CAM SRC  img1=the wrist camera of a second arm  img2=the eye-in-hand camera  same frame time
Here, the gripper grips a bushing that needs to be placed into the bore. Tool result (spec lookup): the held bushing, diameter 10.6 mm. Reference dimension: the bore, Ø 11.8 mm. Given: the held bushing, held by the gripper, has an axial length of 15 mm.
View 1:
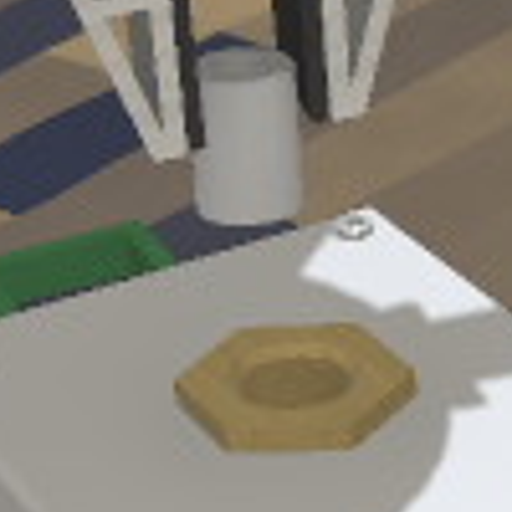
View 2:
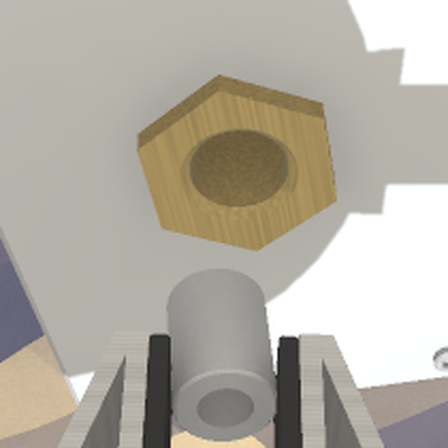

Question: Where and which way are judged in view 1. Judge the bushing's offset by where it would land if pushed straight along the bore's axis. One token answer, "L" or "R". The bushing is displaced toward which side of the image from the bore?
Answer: L

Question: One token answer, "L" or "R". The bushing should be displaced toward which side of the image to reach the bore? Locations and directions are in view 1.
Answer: R

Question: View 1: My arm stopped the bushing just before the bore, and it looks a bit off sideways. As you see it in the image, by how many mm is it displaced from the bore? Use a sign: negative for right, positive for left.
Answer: +3.0 mm

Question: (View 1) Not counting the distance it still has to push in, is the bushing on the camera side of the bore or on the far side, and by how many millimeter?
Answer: On the camera side, 1.0 mm.

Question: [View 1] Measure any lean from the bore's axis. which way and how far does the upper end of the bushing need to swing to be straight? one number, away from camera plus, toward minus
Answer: -4.8°
